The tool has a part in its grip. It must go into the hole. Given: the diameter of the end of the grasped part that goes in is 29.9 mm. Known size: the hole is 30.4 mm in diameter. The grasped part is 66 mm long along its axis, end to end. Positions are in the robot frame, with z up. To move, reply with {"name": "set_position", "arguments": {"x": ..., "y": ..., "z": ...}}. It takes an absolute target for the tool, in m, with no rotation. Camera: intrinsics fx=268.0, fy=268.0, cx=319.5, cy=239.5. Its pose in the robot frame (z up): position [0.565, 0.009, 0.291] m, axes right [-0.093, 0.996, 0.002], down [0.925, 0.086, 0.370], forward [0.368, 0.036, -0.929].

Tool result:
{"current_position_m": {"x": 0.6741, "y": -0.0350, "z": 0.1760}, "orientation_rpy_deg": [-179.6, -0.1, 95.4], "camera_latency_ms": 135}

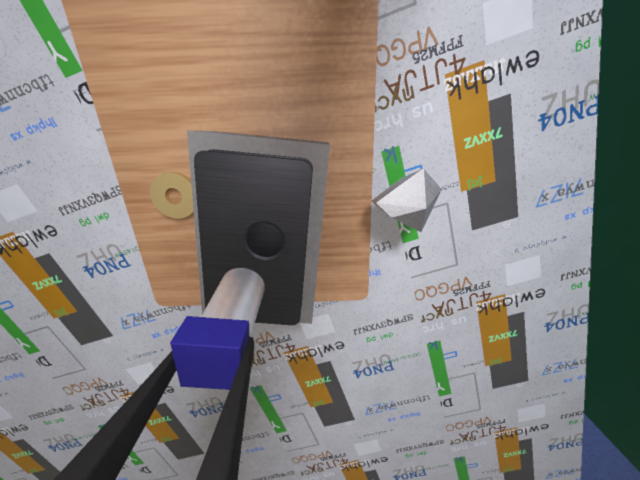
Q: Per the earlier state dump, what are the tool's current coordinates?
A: {"x": 0.6741, "y": -0.0350, "z": 0.1760}
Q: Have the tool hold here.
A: {"name": "set_position", "arguments": {"x": 0.6741, "y": -0.0350, "z": 0.1760}}
